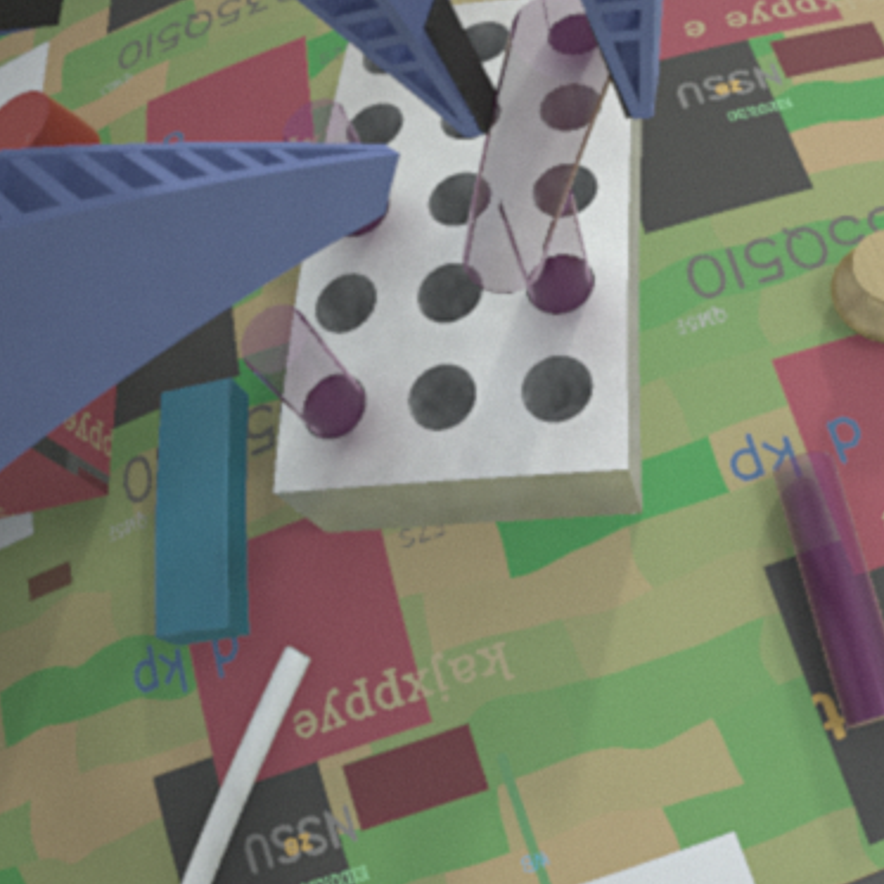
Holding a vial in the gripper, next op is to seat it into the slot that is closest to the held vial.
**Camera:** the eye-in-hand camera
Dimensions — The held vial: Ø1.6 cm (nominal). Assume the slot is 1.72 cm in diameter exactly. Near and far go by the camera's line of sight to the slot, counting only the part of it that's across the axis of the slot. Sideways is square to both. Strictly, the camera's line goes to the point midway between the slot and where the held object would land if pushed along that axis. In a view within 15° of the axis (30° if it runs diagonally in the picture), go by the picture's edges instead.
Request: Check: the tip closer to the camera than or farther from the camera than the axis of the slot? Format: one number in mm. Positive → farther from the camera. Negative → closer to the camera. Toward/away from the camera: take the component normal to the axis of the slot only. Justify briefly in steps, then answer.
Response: Tip at (502, 259), slot at (557, 388)
Gap along the axis ≈ 48.0 mm
Pushed straight in, it lands at (543, 364)
Its miss has a component of 27.7 px farther from the camera
Scale that way ≈ 3.81 px/mm
Offset = 27.7 / 3.81 = 7.3 mm
Final answer: 7.3
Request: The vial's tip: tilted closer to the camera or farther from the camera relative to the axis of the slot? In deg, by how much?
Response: Farther, 10 degrees
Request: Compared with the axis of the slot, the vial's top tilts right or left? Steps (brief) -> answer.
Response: Tip at (502, 259)
50 mm back along its center line: (545, 106)
If it were straight, that would be at (441, 92)
The difference has a component of 92.7 px right
At about 6.68 px/mm, that's 92.7 / 6.68 = 13.9 mm
Its top leans asin(13.9 / 50) = 16° that way, so its tip points left
Final answer: Right
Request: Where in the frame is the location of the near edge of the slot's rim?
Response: (569, 419)
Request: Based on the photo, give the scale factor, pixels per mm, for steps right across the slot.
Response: 4.3
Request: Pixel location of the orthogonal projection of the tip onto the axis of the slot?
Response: (517, 286)
